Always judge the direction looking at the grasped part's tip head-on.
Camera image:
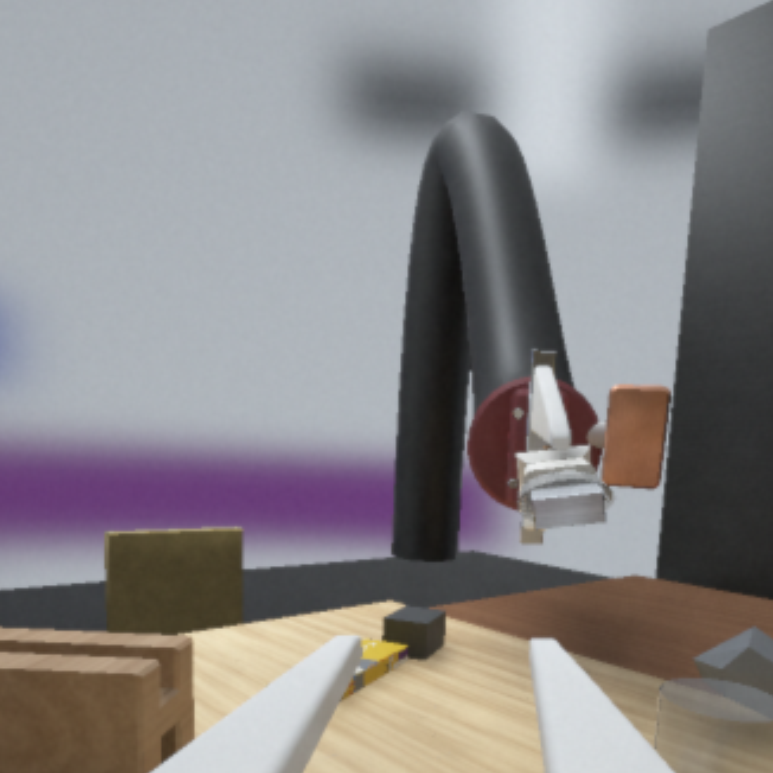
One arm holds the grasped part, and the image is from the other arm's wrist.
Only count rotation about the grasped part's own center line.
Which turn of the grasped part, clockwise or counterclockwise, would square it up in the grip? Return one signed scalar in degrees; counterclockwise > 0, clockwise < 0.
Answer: -10
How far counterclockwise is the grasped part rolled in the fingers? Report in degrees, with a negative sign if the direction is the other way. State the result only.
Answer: +10
